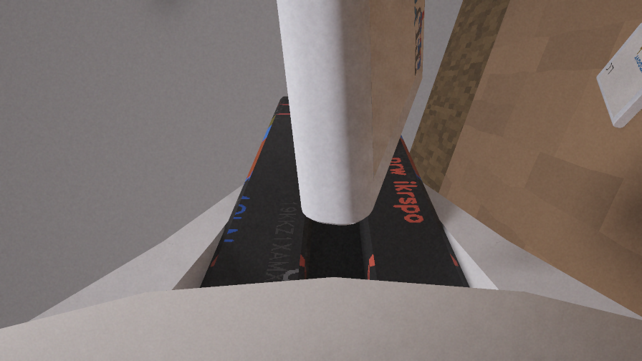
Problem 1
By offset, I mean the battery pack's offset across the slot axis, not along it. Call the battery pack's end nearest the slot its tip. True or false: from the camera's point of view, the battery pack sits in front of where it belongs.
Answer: True
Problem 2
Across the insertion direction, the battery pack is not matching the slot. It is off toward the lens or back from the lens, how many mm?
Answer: Toward the lens, 7.3 mm.
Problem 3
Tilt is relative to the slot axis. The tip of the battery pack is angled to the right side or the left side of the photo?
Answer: It is angled to the right side.
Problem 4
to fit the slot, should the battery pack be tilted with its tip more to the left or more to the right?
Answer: left
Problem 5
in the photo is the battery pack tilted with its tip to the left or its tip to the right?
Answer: right
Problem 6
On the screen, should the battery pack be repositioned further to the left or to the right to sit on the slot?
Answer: It should be repositioned further to the left.
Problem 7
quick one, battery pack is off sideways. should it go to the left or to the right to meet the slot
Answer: to the left
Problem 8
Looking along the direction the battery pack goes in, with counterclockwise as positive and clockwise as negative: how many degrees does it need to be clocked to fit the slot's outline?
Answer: 17°
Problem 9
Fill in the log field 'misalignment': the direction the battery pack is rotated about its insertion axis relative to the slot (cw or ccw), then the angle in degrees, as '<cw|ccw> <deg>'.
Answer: cw 17
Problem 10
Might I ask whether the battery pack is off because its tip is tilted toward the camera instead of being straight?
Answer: No
